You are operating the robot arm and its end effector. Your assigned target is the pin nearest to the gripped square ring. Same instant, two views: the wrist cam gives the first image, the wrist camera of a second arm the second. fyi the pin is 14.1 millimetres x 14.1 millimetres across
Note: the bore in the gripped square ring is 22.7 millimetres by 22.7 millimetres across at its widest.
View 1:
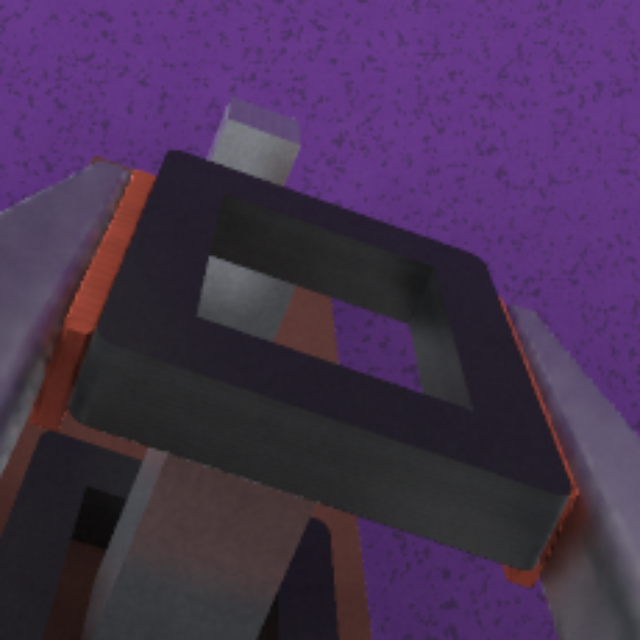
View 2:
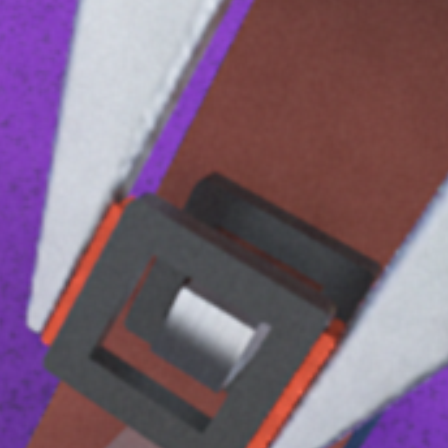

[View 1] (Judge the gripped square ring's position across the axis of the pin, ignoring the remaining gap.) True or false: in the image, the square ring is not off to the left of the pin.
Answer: True

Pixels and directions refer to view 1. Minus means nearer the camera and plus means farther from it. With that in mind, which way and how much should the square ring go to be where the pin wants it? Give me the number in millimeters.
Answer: +4 mm

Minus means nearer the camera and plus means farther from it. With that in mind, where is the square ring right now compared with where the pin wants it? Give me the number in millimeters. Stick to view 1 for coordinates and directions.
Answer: -4 mm

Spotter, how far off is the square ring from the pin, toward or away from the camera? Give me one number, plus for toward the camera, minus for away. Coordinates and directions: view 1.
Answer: +4 mm

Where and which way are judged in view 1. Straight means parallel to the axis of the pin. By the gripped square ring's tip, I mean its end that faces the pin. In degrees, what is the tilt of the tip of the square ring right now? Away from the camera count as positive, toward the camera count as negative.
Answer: +2°

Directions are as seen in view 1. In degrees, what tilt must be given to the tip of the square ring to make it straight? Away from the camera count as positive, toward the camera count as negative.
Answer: -2°

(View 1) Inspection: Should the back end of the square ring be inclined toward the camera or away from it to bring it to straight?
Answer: The back end should be inclined 2° away from the camera.
